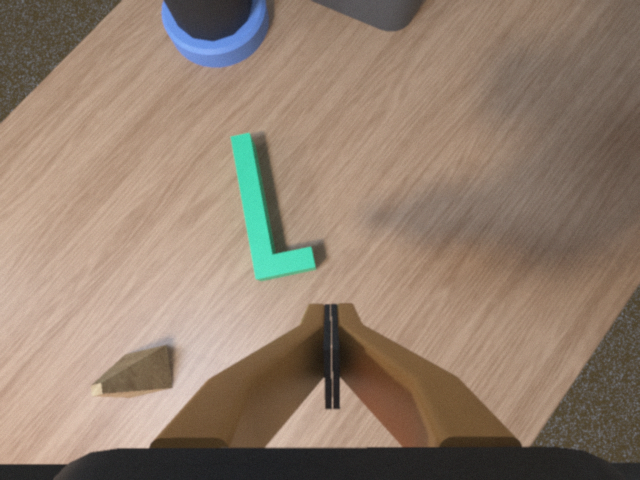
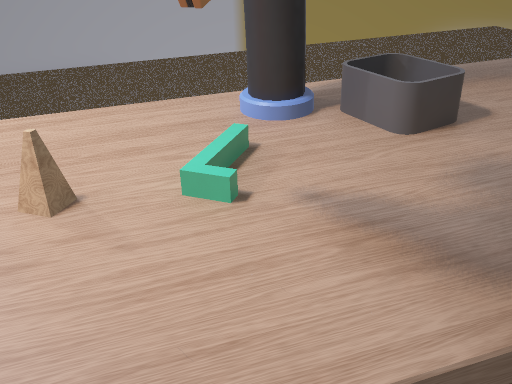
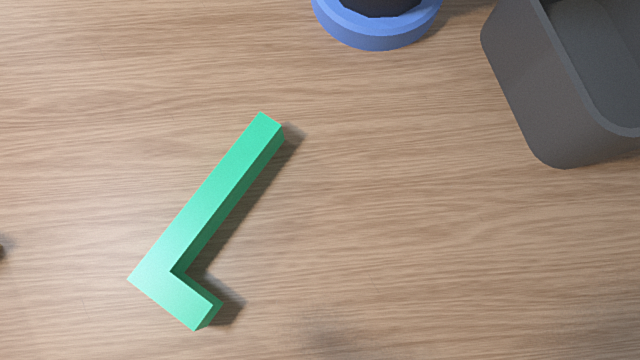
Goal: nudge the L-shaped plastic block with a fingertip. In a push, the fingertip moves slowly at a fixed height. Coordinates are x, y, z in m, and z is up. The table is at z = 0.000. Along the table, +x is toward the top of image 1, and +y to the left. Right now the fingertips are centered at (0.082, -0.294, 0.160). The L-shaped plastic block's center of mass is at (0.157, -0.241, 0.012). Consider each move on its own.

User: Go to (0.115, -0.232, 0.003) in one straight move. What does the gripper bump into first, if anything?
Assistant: The L-shaped plastic block

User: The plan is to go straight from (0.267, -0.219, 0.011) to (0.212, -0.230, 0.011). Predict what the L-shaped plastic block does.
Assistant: It slides along with almost no turn.

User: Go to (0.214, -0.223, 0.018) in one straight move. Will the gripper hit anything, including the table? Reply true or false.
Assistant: true
